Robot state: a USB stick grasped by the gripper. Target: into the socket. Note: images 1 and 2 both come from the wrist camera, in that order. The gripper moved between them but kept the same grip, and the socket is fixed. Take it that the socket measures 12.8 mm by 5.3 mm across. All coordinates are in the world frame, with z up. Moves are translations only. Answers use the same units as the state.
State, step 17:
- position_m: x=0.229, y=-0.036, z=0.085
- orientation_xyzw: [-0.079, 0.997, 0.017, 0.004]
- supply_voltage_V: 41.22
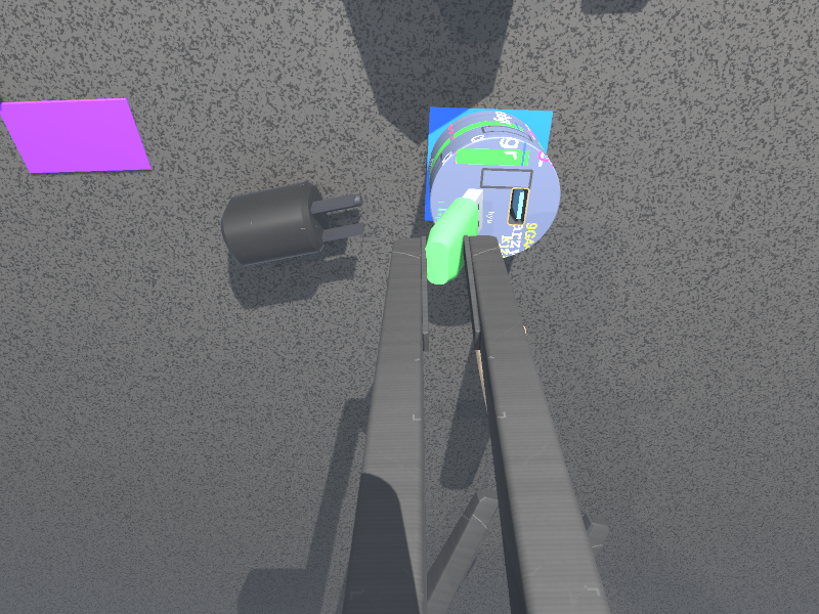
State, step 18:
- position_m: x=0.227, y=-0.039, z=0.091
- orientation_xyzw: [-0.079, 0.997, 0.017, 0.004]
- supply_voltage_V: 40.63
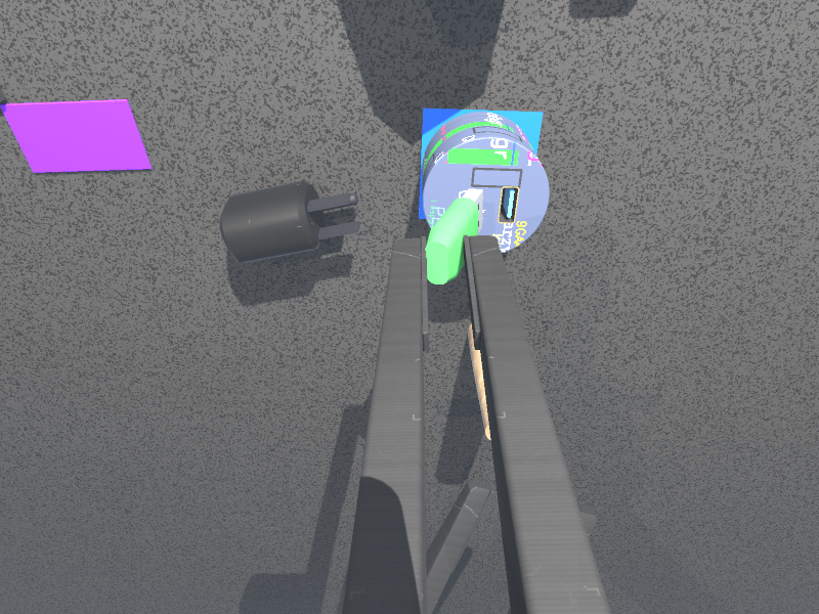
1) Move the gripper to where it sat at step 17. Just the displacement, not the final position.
x=0.002, y=0.003, z=-0.006
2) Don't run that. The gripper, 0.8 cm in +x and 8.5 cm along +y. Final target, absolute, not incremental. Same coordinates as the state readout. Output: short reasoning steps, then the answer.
Now at x=0.227, y=-0.039, z=0.091
Move by x=0.008, y=0.085, z=0.000
x: 0.227 + 0.008 = 0.235
y: -0.039 + 0.085 = 0.046
z: 0.091 + 0.000 = 0.091
=> x=0.235, y=0.046, z=0.091
